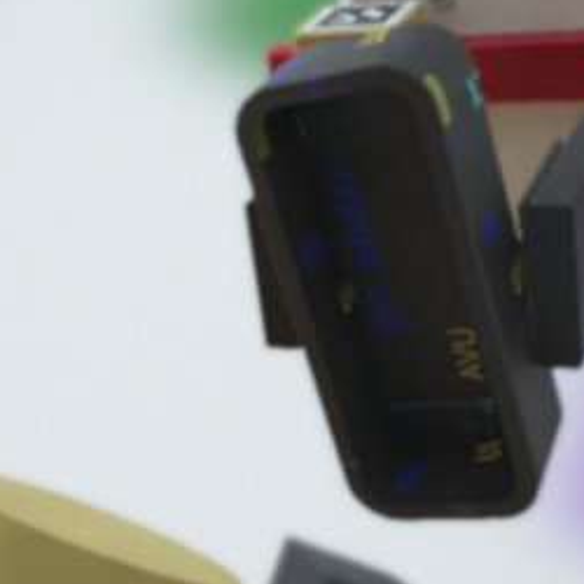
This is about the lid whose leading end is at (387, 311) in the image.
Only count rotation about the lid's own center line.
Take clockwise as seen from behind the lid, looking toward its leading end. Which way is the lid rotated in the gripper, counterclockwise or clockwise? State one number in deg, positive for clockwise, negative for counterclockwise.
+9

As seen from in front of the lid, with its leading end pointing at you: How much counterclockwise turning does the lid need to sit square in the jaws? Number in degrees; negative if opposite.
-9

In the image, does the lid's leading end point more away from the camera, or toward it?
toward
